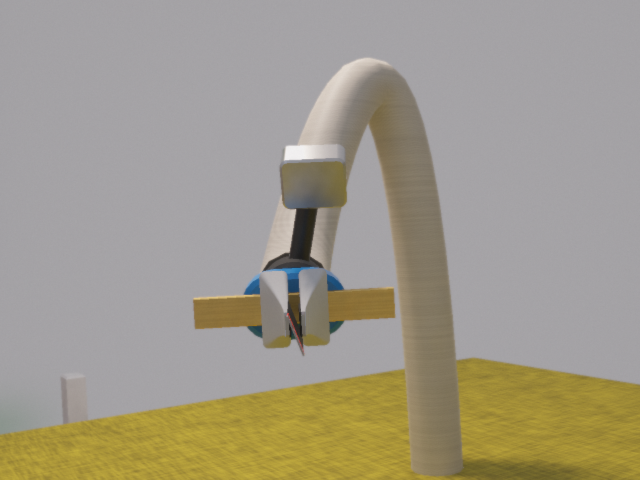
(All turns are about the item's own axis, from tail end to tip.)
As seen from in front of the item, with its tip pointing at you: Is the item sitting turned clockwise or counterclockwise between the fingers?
counterclockwise

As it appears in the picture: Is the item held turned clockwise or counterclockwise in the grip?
counterclockwise

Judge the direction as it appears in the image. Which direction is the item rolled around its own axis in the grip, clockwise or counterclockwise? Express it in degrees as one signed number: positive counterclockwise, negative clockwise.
19
